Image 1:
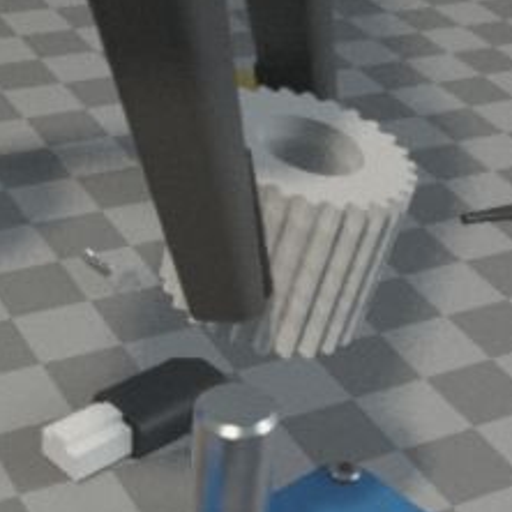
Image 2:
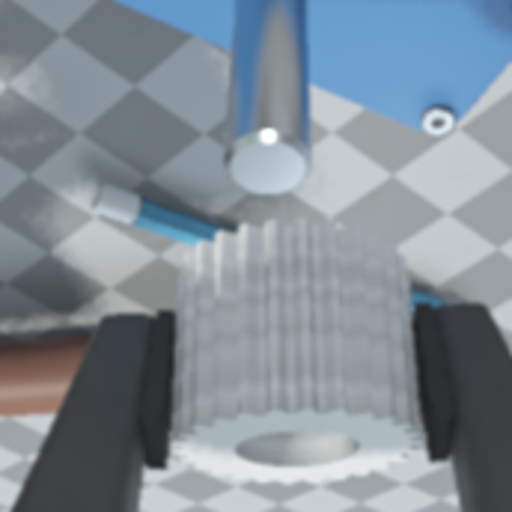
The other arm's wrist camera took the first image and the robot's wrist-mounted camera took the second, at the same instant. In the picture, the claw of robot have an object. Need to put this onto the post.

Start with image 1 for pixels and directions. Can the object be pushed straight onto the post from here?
No. Swing the object's tail end 11° left, pivoting on its leading end. Shift the object 2 mm left and 3 mm towards the camera. Then slide it straight on.
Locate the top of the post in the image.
[237, 404]
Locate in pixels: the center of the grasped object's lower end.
[262, 290]
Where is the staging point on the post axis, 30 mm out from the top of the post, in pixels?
[250, 224]
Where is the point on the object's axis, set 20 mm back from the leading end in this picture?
[303, 168]
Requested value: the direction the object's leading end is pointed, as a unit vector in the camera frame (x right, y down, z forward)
[-0.28, 0.75, 0.59]
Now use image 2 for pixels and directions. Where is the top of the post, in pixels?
[267, 168]
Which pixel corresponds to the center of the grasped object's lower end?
[293, 275]
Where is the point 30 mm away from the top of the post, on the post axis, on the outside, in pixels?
[263, 346]
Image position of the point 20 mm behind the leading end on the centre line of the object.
[296, 422]
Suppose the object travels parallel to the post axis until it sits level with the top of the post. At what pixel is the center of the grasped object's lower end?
[292, 175]
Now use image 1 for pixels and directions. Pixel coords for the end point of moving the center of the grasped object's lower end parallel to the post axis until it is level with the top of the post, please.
[253, 393]
